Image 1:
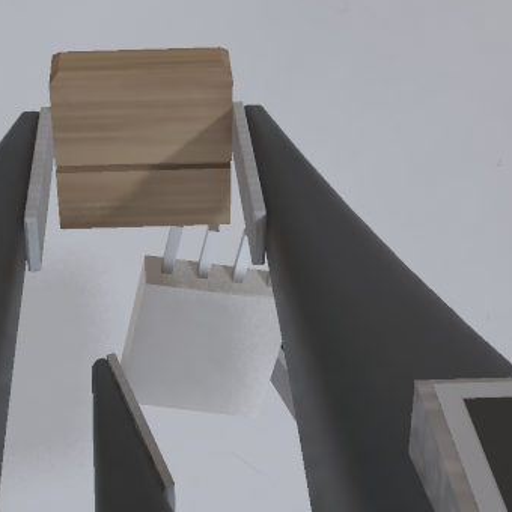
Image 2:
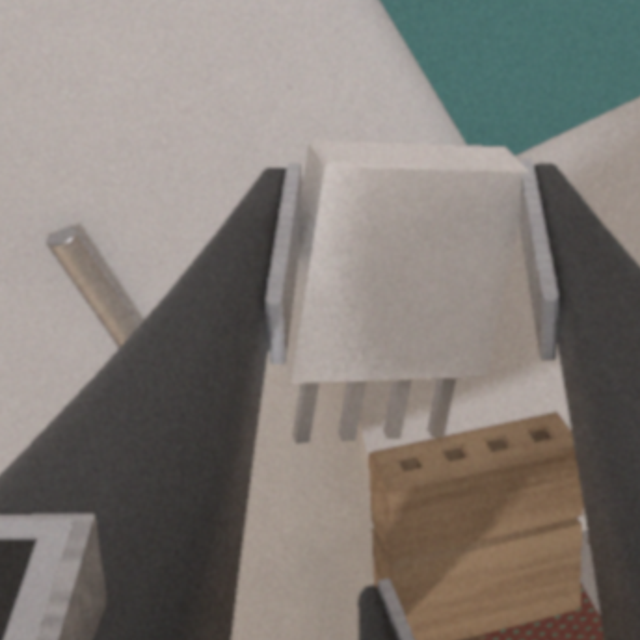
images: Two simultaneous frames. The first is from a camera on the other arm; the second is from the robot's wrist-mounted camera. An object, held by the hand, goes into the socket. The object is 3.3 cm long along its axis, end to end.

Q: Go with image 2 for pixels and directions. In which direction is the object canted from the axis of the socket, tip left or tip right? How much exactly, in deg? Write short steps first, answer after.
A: Tip at (369, 436)
30 mm back along its center line: (416, 178)
If it were straight, that would be at (358, 181)
The difference has a component of 57.1 px right
At about 10.12 px/mm, that's 57.1 / 10.12 = 5.6 mm
Its back end leans asin(5.6 / 30) = 11° that way, so its tip points left
=> 11° left
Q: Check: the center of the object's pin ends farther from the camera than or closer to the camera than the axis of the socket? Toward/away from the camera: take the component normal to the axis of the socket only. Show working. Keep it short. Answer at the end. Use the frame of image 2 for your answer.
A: Image 2: tip at (369, 436), socket at (476, 447)
Image 1: tip at (231, 230), socket at (144, 211)
Let g be the gap along the axis, d the offset away from image 2's camera, and s the offset to the right in image 2
s ≈ -11.5 mm
In image 2 it looks 1.2 mm out along the axis: 0.81 g + 0.59 d + 0.03 s = 1.2
In image 1 it looks 2.9 mm out along the axis: 0.79 g - 0.59 d + 0.19 s = 2.9
Solving: g = 4.1 mm, d = -3.1 mm
=> closer
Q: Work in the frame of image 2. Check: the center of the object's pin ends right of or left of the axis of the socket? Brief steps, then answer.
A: Tip at (369, 436), socket at (476, 447)
Gap along the axis ≈ 4.1 mm
Pushed straight in, it lands at (370, 467)
Its miss has a component of 106.0 px left
Scale that way ≈ 9.19 px/mm
Offset = 106.0 / 9.19 = 11.5 mm
=> left
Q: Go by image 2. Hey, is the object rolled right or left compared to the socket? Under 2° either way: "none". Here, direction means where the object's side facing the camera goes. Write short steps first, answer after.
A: Across its tip, its midline runs from (293, 439) to (442, 432)
Matched to the socket, that would run from (293, 439) to (442, 433)
So it's rolled about 0°
=> none
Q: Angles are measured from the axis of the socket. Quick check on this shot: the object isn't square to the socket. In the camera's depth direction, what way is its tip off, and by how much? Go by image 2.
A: Toward the camera, 3°
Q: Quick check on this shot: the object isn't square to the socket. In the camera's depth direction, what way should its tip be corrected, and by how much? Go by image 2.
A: Away from the camera, 3°
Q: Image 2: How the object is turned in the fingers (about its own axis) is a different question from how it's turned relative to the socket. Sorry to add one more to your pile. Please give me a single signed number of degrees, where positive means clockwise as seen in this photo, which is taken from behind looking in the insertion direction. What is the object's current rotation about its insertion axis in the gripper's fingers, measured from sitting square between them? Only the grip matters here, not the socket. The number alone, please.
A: -19
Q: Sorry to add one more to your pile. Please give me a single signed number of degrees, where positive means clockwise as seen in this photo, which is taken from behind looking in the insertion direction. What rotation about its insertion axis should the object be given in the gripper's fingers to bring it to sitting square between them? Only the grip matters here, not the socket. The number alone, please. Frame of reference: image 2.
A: 19
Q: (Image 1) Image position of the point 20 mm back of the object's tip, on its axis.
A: (203, 336)
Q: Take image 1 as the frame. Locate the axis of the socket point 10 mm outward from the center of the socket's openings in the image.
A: (146, 267)
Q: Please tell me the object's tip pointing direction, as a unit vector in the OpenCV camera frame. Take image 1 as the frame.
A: [0.17, -0.85, -0.50]
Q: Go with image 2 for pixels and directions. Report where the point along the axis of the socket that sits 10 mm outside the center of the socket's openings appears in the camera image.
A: (475, 370)
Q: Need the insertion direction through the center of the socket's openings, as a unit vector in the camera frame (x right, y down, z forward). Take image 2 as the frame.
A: [0.03, 0.92, 0.39]
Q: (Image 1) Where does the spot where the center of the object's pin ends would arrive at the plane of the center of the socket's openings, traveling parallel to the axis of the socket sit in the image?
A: (232, 206)
